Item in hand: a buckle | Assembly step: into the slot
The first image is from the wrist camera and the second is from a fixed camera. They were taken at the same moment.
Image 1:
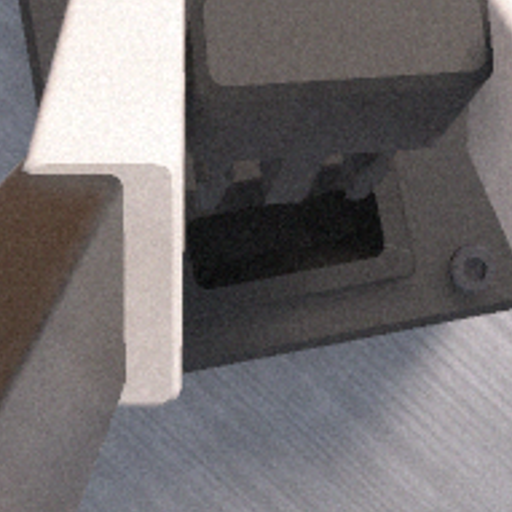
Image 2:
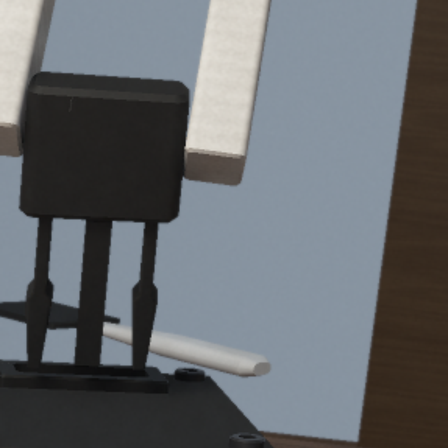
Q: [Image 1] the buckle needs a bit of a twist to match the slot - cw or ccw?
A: ccw
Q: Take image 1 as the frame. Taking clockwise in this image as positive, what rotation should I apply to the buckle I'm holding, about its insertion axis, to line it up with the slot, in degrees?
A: -7°
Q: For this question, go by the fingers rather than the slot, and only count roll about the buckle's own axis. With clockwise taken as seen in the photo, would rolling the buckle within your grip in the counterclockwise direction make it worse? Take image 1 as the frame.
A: Yes
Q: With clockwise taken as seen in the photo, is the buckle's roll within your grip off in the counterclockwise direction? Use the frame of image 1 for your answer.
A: Yes
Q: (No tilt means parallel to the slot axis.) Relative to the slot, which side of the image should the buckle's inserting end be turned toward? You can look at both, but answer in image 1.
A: Right
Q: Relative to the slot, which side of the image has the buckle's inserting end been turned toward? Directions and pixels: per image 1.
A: Left
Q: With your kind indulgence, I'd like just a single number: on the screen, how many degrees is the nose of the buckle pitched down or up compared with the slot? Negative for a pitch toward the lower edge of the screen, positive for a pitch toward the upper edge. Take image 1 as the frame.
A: -16°
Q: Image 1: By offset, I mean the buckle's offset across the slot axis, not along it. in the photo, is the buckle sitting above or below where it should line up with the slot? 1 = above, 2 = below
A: 1
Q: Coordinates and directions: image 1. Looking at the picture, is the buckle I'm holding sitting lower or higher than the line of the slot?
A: higher
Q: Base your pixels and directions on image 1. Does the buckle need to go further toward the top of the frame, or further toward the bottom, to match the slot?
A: Further toward the bottom
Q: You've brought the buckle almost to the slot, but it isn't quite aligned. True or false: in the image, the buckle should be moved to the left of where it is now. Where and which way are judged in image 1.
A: False
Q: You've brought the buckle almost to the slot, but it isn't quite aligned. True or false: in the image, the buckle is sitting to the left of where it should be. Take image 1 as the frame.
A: True
